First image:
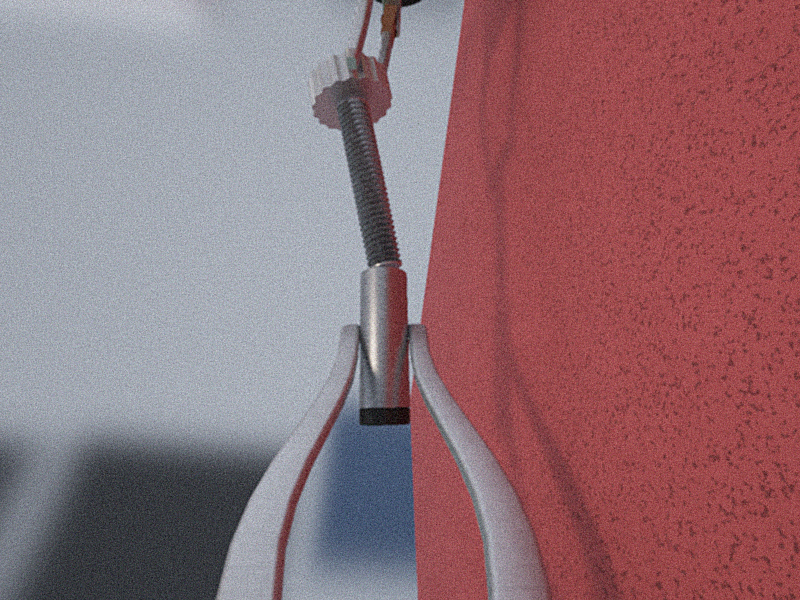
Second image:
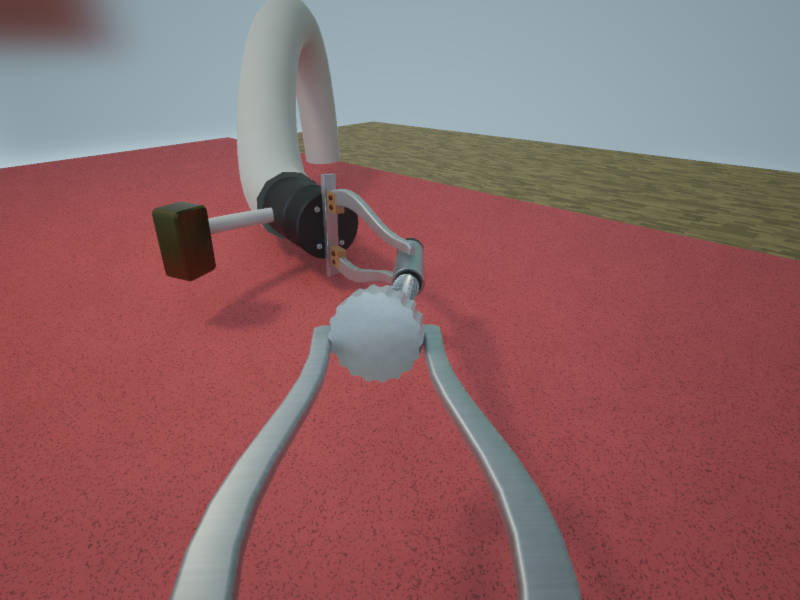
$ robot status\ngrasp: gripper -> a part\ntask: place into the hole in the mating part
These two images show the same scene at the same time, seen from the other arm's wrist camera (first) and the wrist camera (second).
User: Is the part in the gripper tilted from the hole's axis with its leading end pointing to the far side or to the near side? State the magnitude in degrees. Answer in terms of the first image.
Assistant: far side, 7 degrees
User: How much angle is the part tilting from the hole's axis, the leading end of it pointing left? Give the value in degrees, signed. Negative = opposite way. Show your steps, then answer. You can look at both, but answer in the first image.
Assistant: Leading end at (385, 268)
50 mm back along its center line: (364, 165)
If it were straight, that would be at (384, 170)
The difference has a component of 19.9 px left
At about 2.13 px/mm, that's 19.9 / 2.13 = 9.3 mm
Its tail end leans asin(9.3 / 50) = 11° that way, so its leading end points right
So: -11
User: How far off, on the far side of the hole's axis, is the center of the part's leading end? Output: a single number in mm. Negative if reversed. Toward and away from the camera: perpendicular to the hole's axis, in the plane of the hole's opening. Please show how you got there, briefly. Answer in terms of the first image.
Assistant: The first image: leading end at (385, 268), hole at (383, 274)
The second image: leading end at (406, 286), hole at (408, 283)
Let g be the gap along the axis, d the offset away from the first image's camera, and s the offset to the right in the first image
s ≈ 0.9 mm
In the first image it looks 2.4 mm out along the axis: 0.94 g - 0.33 d = 2.4
In the second image it looks -0.8 mm across the axis (right is positive): 1.0 d + 0.02 s = -0.8
Solving: g = 2.3 mm, d = -0.8 mm
So: -0.8
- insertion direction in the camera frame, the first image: [0.02, 0.96, -0.27]
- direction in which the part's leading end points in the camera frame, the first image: [0.20, 0.97, -0.14]
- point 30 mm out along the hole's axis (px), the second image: (406, 305)
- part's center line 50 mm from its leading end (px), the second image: (392, 308)
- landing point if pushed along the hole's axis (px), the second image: (406, 284)
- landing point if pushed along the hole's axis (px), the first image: (385, 273)
